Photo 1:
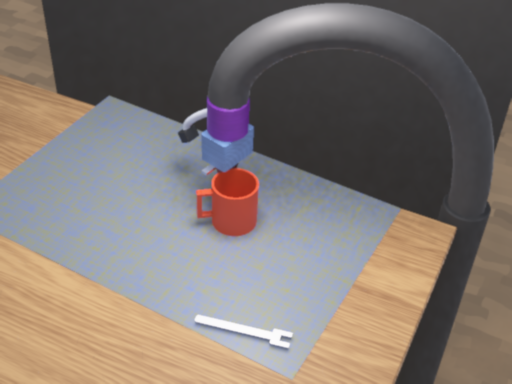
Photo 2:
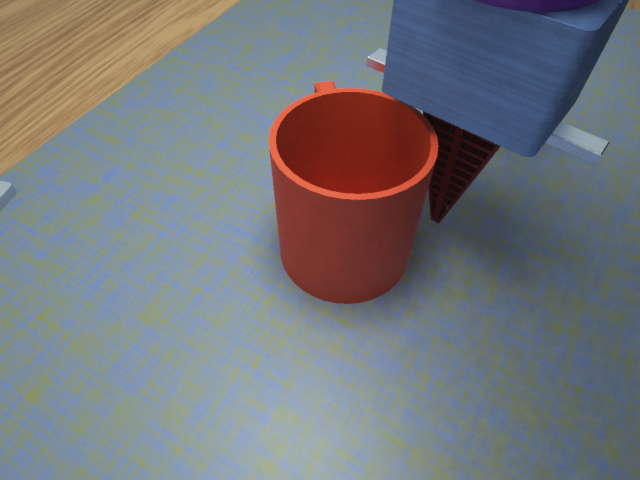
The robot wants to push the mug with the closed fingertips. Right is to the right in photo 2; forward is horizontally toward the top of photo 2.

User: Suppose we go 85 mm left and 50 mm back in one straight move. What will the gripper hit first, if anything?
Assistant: The mug
